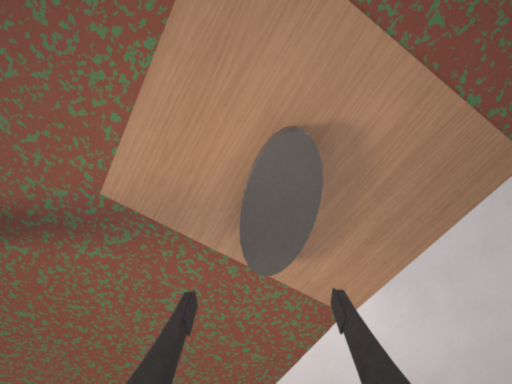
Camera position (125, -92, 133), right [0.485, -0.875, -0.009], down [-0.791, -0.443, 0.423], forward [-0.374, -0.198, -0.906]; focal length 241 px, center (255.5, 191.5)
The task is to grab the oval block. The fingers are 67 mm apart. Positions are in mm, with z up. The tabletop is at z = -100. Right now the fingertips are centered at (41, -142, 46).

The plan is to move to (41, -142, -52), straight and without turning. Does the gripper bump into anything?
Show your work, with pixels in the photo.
Path of the gripper's tip: (263, 296) to (261, 204)
Height above the table: 146 mm to 48 mm
Nothing is in the way.
Answer: No.

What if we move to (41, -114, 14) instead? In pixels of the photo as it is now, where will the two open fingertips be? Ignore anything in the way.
(165, 238) and (278, 235)

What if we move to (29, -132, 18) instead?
(185, 266) and (294, 264)

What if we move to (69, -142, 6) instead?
(230, 214) and (341, 211)

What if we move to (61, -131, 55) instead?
(187, 276) and (344, 274)
